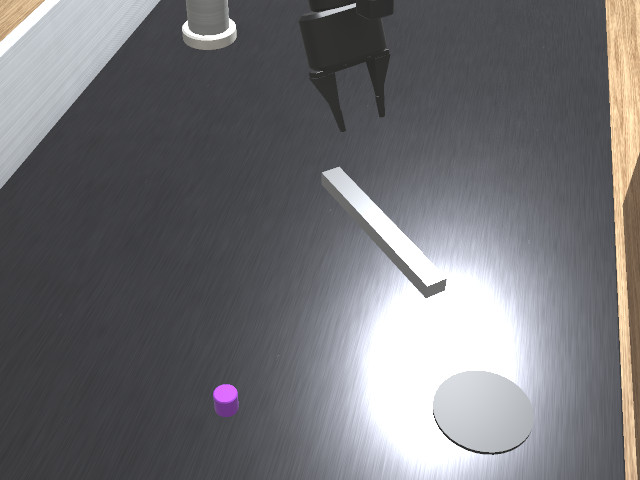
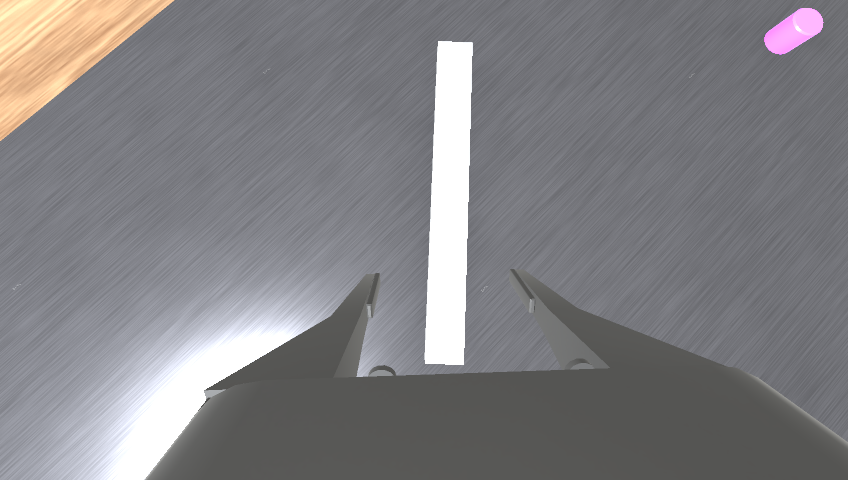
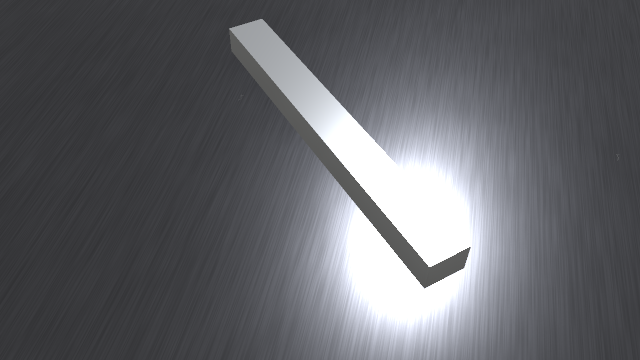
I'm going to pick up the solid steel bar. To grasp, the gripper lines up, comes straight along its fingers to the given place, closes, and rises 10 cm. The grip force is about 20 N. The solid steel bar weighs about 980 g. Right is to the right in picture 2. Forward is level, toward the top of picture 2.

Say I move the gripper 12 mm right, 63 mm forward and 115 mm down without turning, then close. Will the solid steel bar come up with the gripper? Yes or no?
Yes

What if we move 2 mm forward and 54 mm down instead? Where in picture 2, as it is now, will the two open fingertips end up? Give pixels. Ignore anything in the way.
(391, 276) and (483, 273)

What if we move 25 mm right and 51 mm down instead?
(436, 279) and (529, 276)

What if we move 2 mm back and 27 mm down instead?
(386, 284) and (494, 280)

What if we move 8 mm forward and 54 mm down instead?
(391, 265) and (483, 262)

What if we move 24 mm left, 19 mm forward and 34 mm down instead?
(341, 240) and (443, 237)

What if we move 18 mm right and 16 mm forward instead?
(424, 239) and (551, 236)

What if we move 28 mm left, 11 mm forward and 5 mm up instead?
(308, 249) and (441, 246)

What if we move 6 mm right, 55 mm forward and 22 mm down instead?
(399, 166) and (504, 163)
